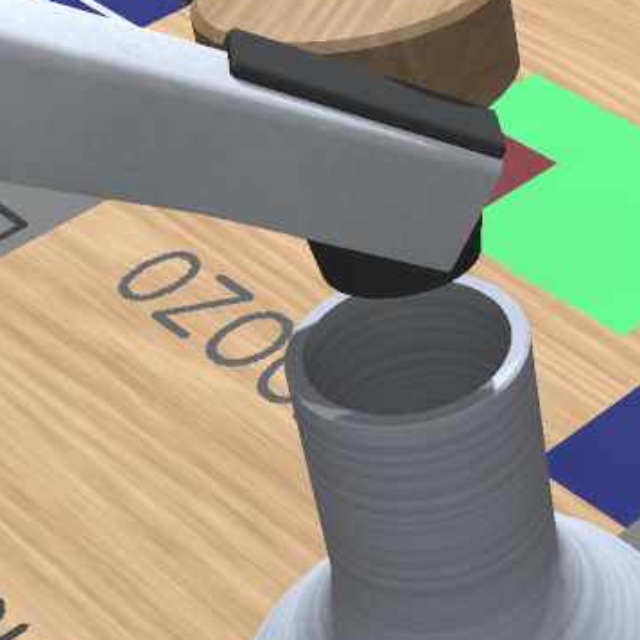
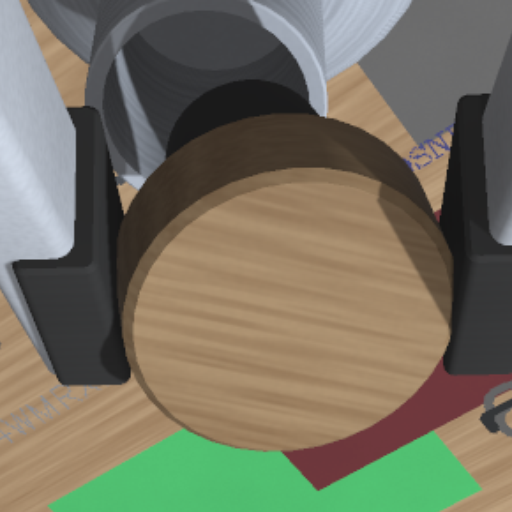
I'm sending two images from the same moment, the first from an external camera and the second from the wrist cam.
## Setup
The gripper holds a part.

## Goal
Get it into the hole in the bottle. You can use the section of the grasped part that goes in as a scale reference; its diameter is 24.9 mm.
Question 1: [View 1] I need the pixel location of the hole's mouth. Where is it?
[407, 344]
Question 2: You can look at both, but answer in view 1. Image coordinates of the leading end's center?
[401, 257]
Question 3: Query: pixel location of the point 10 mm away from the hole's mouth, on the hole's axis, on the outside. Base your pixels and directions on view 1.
[395, 279]
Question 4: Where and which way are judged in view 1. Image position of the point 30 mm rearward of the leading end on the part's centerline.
[356, 24]
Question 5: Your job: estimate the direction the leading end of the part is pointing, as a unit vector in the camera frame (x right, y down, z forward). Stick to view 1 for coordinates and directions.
[0.07, 0.84, 0.53]
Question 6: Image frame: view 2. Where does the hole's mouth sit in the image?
[206, 108]
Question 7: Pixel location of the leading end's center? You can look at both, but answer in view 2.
[246, 154]
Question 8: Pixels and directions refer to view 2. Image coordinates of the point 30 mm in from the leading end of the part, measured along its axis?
[285, 295]
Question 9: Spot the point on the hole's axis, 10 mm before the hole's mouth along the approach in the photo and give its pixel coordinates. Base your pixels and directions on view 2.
[204, 149]
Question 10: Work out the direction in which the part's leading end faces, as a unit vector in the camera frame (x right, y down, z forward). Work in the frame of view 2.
[-0.15, -0.65, 0.74]
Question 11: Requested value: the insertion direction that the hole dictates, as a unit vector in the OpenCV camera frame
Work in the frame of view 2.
[0.00, -0.67, 0.74]
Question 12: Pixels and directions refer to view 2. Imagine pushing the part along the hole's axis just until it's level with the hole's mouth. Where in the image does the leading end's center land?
[247, 115]
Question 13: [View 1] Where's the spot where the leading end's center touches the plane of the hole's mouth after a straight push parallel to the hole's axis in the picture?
[412, 317]
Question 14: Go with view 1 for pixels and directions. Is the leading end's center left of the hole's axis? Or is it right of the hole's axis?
right
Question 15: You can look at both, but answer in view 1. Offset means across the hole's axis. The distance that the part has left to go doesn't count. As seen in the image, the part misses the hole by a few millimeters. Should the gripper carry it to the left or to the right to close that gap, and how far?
To the left, 1.2 mm
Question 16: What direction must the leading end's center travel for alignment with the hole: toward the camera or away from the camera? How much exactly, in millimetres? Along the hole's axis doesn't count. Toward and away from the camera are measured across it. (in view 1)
toward, 5.0 mm
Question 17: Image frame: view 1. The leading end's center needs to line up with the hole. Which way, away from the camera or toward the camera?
toward
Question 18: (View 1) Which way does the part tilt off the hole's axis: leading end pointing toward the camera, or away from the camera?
toward
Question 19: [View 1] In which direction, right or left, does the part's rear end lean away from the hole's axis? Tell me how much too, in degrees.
left, 1°
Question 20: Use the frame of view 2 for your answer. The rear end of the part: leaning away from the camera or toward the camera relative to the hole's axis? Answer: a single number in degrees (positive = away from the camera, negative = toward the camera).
-1
